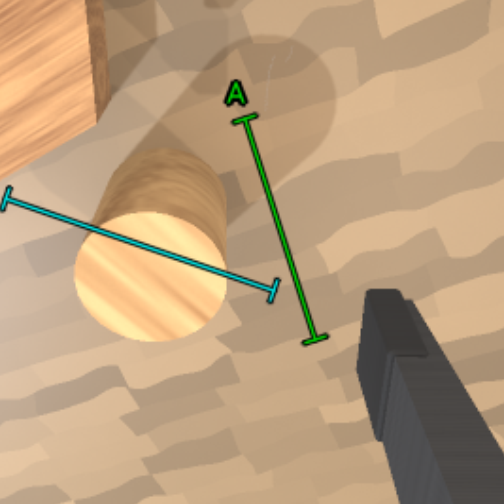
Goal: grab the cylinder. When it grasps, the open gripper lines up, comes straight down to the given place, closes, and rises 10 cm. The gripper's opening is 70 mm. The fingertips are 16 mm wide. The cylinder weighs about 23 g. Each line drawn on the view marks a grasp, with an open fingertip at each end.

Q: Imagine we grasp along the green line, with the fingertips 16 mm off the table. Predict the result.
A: The fingers miss it, and close on air.
